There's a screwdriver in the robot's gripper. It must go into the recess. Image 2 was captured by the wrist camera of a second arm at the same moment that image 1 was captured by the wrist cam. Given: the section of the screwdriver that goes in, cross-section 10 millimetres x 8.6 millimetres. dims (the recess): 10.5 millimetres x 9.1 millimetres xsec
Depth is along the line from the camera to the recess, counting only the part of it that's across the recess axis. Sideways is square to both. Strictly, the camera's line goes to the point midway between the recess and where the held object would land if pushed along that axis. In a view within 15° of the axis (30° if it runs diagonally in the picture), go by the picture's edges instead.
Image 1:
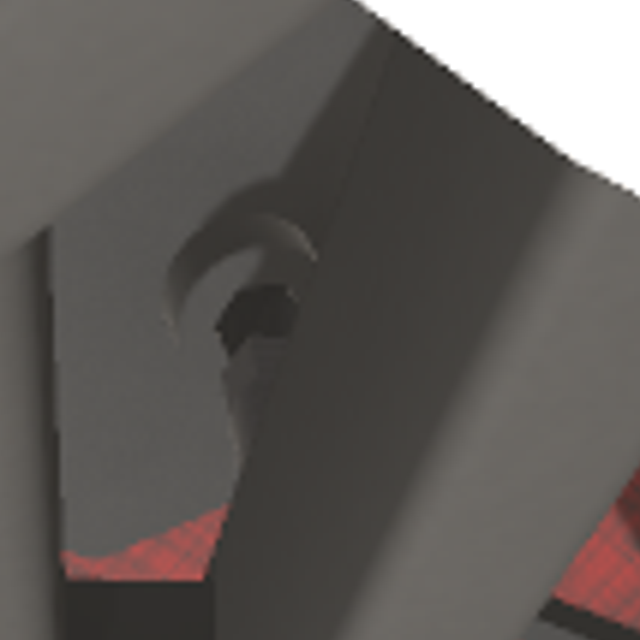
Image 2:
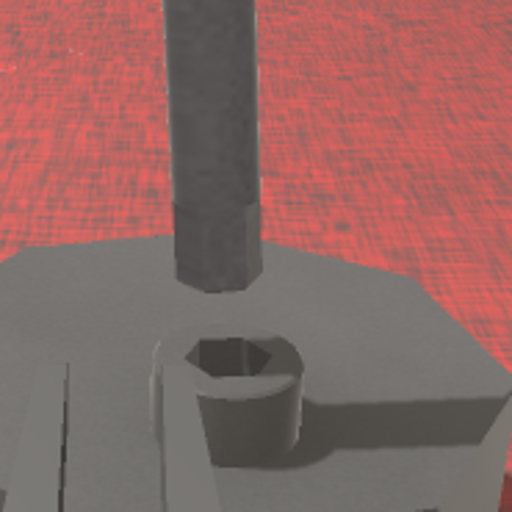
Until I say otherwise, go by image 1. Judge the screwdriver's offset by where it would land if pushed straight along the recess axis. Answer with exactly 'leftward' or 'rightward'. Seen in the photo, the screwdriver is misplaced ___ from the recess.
leftward
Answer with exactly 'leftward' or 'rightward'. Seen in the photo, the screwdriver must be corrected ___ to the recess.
rightward
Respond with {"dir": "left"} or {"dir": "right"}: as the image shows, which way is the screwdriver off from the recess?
{"dir": "left"}
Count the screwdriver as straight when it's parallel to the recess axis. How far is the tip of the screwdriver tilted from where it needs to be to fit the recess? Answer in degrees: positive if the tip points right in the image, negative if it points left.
+6°
